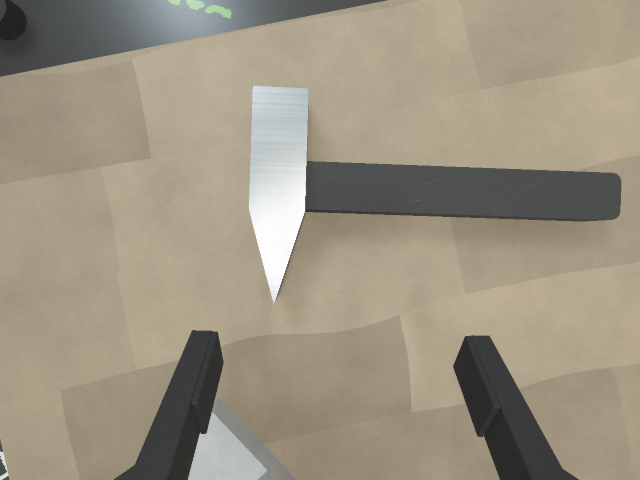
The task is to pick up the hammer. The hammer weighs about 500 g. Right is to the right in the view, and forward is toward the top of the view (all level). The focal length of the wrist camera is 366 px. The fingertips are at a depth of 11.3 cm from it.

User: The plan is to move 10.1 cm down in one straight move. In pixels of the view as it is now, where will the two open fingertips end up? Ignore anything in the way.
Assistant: (263, 294) and (388, 297)

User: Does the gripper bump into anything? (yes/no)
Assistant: yes

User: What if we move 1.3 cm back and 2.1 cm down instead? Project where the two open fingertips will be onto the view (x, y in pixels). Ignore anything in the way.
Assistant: (235, 364) and (434, 367)
